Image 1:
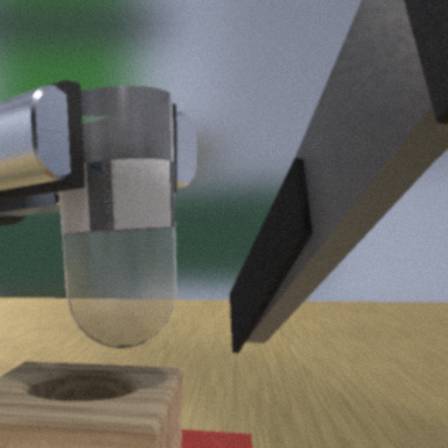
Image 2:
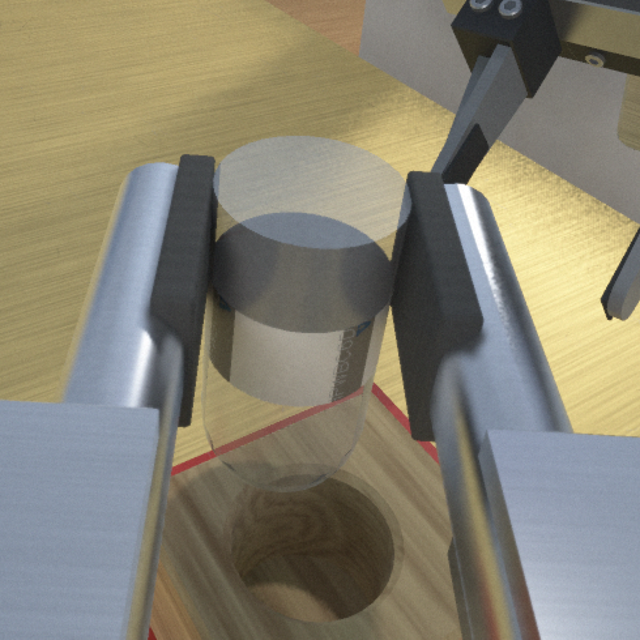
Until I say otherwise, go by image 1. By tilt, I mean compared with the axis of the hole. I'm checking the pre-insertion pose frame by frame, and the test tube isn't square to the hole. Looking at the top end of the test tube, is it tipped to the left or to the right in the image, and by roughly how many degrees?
To the left, about 2°
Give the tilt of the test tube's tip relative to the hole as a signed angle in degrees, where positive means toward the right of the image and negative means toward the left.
+2°
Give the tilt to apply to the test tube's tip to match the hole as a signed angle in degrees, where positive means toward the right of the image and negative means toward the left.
-2°
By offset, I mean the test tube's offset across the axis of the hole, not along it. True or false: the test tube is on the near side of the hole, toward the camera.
True
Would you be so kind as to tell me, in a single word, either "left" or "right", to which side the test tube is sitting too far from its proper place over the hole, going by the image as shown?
right
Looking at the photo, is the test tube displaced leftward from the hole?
No
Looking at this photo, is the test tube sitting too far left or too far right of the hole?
It's sitting too far right.
